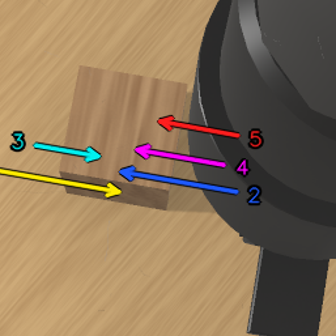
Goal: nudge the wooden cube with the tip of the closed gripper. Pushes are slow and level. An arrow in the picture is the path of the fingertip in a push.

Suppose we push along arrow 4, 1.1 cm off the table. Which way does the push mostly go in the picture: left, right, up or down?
left

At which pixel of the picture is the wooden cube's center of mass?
(124, 140)

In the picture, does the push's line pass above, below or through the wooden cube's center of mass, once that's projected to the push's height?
Through it

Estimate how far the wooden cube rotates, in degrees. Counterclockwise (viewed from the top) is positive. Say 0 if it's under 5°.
0
